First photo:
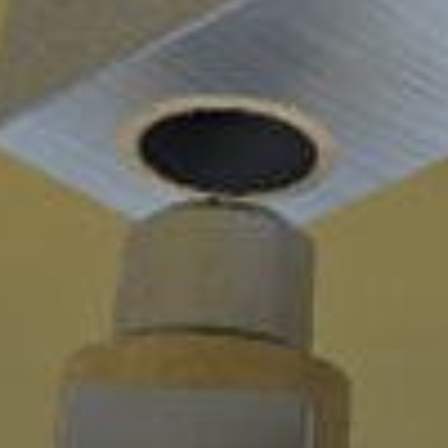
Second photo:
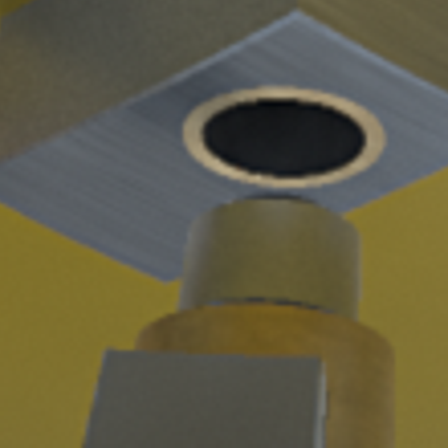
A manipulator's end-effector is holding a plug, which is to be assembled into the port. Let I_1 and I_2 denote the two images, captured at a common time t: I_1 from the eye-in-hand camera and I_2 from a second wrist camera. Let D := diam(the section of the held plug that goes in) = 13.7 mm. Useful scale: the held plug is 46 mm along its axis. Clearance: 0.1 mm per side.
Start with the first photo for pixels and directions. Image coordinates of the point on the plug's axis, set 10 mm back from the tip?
(211, 337)
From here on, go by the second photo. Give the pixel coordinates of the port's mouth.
(283, 139)
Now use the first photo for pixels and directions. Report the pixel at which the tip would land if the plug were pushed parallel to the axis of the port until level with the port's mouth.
(229, 144)
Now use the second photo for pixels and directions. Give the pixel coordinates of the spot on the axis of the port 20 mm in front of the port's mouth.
(269, 332)
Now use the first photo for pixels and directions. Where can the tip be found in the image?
(221, 226)
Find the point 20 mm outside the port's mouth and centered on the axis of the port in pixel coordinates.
(206, 364)
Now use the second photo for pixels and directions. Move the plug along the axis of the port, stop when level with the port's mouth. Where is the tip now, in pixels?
(281, 147)
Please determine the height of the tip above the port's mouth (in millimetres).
8.1 mm
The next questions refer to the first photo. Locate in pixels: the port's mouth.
(227, 153)
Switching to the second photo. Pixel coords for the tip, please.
(275, 221)
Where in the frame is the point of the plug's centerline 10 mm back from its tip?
(267, 317)
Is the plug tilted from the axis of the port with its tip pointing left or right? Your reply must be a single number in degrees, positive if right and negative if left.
0
